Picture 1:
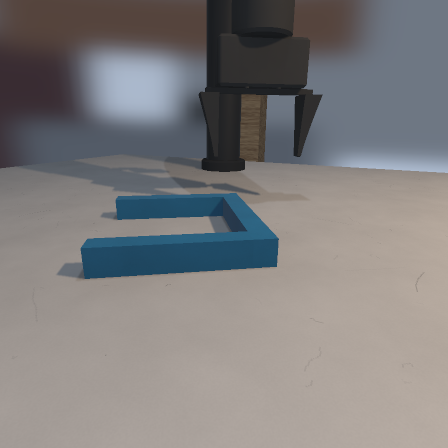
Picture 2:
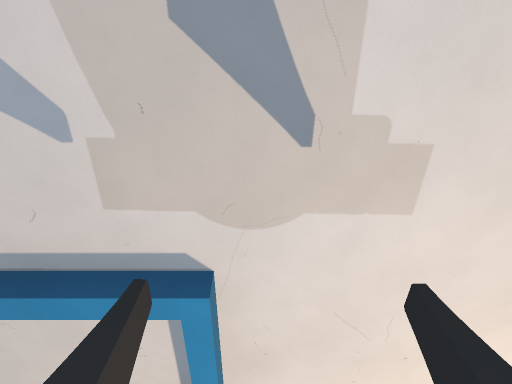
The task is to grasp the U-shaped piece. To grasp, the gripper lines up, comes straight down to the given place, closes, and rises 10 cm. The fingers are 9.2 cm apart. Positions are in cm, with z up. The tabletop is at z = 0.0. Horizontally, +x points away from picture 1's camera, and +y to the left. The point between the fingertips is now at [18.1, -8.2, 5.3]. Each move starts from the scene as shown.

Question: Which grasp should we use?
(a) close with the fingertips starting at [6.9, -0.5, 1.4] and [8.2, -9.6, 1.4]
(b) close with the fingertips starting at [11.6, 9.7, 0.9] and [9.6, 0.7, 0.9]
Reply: (a)
